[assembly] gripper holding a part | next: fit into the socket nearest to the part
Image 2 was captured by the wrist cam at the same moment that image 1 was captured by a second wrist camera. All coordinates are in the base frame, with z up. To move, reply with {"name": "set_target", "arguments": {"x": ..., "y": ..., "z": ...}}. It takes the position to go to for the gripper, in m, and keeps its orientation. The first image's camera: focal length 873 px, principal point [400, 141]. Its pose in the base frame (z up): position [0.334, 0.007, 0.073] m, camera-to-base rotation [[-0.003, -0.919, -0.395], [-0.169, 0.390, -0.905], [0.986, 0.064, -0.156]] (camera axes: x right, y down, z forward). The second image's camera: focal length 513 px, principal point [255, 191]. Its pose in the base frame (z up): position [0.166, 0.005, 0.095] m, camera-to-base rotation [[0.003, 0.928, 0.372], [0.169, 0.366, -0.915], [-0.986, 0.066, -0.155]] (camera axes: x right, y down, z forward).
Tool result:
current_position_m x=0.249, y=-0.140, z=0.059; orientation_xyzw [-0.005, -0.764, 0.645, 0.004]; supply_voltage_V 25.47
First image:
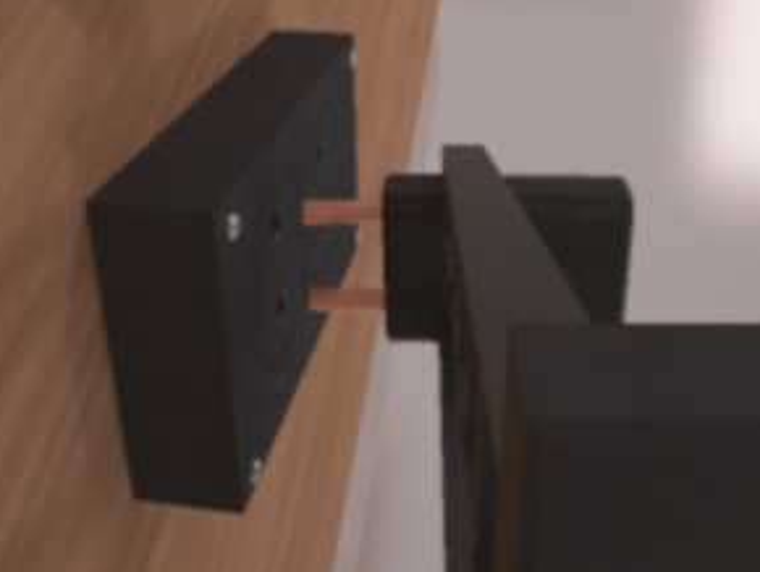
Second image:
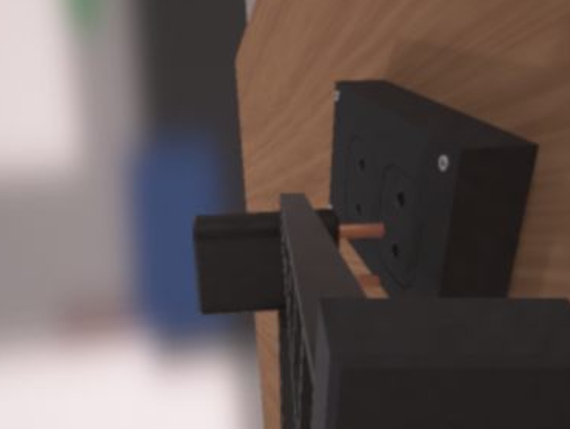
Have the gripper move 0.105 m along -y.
{"name": "set_target", "arguments": {"x": 0.249, "y": -0.245, "z": 0.059}}
